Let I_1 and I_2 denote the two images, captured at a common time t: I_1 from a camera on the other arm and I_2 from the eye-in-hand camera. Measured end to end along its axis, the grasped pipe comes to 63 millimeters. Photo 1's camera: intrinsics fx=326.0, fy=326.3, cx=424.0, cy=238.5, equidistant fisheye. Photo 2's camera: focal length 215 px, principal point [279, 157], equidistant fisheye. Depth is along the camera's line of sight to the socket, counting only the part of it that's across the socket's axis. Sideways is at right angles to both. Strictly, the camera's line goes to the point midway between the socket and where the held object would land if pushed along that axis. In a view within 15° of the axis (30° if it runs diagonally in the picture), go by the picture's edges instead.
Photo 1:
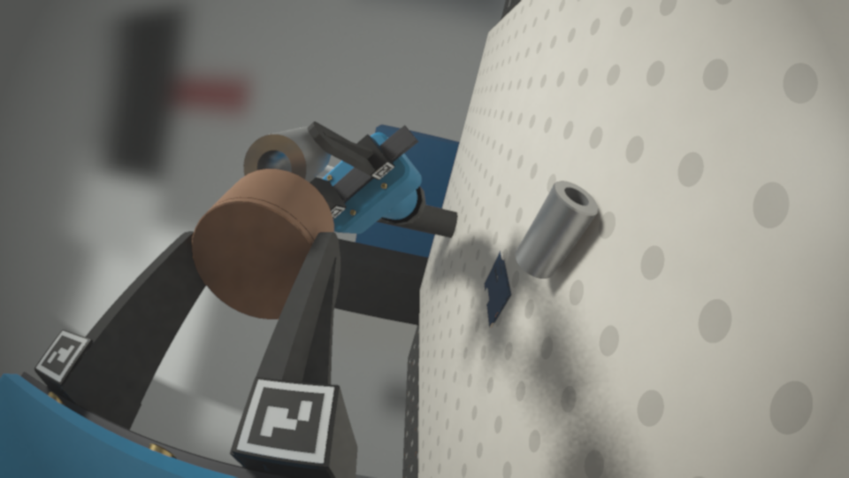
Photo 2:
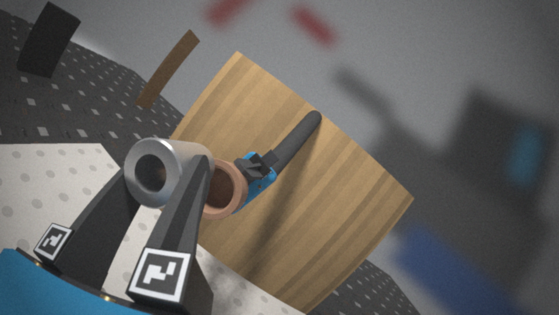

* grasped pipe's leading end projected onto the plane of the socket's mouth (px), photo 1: [256, 187]
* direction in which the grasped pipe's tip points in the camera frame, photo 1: [0.08, 0.38, -0.92]
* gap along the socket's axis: 24 mm
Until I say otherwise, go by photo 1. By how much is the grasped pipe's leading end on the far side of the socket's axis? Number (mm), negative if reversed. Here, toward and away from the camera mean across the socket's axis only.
-9
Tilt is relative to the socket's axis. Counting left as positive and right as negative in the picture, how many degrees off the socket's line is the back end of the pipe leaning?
-7°
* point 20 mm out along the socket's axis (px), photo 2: [202, 190]
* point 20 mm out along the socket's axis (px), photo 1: [288, 205]
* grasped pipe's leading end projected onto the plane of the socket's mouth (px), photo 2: [204, 167]
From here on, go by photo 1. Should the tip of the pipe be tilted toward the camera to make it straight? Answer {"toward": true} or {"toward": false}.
{"toward": false}
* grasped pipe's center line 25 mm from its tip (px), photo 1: [289, 160]
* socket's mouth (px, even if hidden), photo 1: [277, 225]
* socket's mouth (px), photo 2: [211, 189]
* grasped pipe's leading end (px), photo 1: [273, 168]
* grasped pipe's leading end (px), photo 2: [193, 165]
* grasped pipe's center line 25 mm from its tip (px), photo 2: [180, 168]
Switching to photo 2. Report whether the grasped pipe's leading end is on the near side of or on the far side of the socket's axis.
far side
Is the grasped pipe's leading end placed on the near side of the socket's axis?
no
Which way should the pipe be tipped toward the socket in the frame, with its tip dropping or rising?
dropping
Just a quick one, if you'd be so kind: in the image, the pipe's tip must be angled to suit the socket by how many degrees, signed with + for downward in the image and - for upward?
+7°
